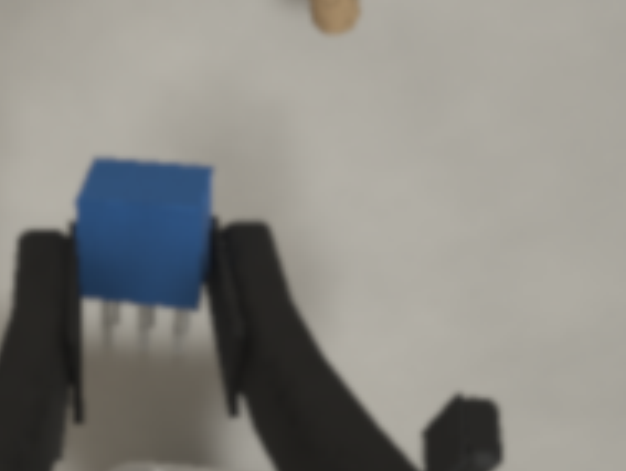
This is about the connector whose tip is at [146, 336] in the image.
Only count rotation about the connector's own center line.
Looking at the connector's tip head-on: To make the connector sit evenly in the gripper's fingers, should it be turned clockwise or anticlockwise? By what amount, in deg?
clockwise, 13.5 degrees
